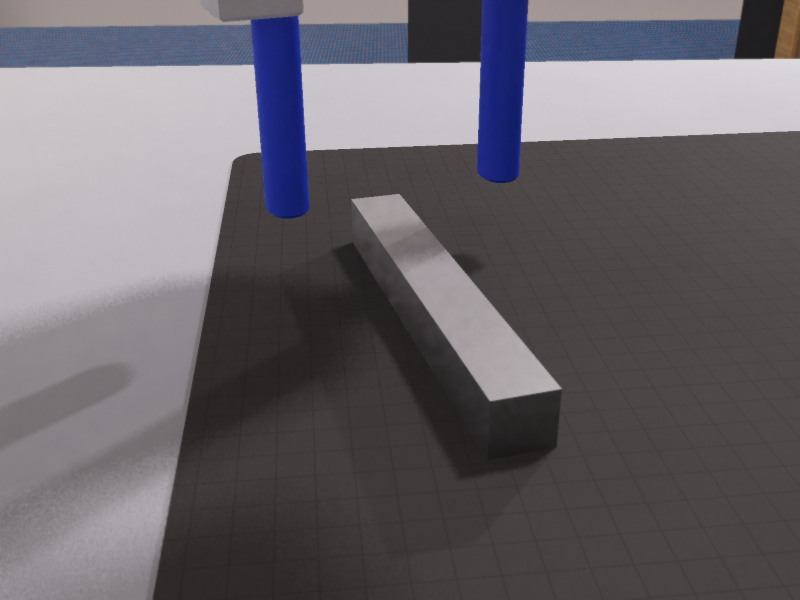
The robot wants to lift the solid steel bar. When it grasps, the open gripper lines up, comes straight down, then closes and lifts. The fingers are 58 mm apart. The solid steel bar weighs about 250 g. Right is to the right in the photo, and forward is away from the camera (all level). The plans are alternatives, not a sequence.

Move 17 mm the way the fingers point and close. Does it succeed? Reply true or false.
true

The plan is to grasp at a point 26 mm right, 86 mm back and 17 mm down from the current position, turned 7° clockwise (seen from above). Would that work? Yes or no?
Yes

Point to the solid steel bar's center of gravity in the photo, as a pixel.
(434, 299)

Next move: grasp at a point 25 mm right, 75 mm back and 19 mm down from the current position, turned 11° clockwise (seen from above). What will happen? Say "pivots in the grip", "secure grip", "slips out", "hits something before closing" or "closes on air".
secure grip

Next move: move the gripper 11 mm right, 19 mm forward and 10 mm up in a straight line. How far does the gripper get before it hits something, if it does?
All the way

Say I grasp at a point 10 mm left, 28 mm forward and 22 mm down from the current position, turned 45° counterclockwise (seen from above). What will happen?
A finger catches its edge, and pushes it aside.
